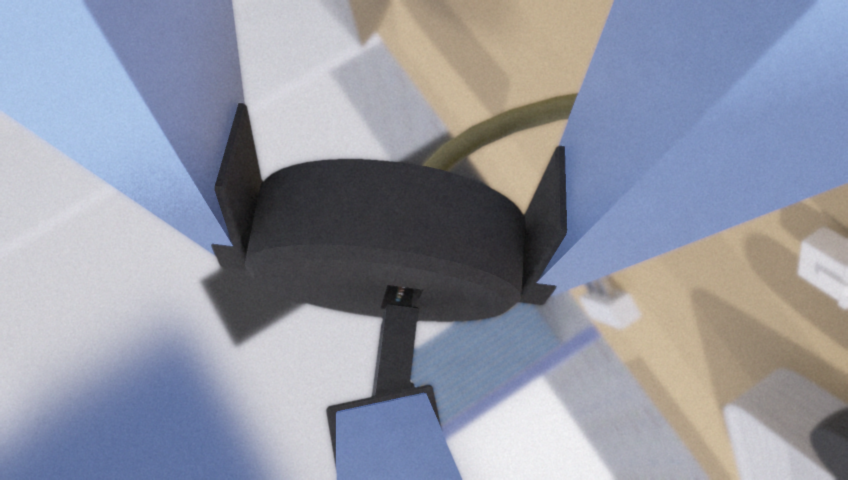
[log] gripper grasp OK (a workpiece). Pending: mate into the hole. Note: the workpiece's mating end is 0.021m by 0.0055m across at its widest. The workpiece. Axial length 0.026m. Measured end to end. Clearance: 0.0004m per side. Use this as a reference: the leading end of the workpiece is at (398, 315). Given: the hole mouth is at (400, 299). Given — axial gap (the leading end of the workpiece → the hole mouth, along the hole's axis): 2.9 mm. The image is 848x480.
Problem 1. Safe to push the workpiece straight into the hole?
Yes. It's lined up and straight, so push it straight in.
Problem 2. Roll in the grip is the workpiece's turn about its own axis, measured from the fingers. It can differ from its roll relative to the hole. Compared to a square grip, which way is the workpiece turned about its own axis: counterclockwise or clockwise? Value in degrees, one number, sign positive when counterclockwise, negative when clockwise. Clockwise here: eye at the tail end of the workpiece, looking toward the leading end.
0
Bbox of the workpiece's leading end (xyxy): [380, 302, 419, 326]
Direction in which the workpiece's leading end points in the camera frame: [0.11, -0.95, 0.30]
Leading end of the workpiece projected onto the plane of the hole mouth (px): (400, 299)
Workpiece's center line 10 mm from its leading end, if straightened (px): (391, 370)
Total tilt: 0°
